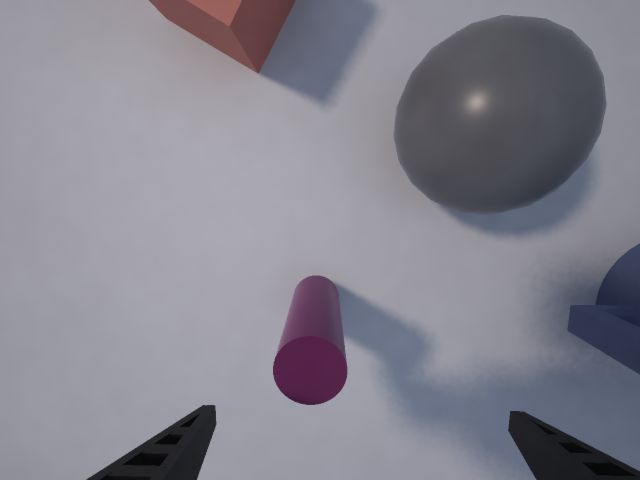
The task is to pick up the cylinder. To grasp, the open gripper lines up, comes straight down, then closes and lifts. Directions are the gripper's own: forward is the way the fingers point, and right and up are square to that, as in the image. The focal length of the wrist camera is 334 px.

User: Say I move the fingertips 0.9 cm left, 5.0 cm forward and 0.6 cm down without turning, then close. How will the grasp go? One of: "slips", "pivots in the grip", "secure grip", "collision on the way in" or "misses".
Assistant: secure grip
